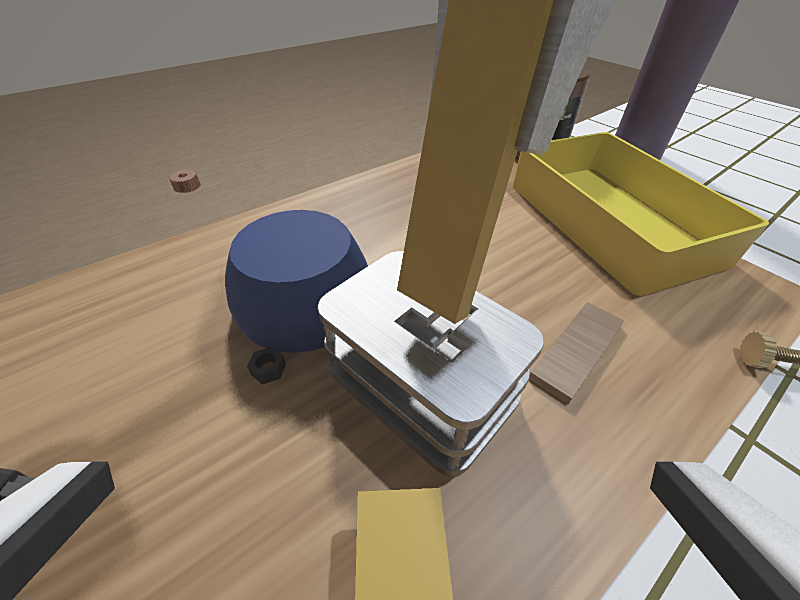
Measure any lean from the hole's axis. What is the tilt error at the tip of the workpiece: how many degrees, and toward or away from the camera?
16° toward the camera

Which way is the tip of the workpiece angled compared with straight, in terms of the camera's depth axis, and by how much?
Toward the camera, 16°

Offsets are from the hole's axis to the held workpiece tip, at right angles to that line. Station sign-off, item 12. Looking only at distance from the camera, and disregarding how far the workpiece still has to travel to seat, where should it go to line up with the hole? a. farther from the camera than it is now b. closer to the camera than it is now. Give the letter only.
b

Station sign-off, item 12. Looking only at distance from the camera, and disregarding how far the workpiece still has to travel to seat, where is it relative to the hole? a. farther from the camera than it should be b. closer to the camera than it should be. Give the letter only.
a

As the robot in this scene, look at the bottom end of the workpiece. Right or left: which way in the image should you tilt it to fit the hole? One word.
right

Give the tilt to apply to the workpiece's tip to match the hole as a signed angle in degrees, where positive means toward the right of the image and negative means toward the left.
+6°

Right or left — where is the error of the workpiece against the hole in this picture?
Left

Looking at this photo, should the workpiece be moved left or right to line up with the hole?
It should be moved right.
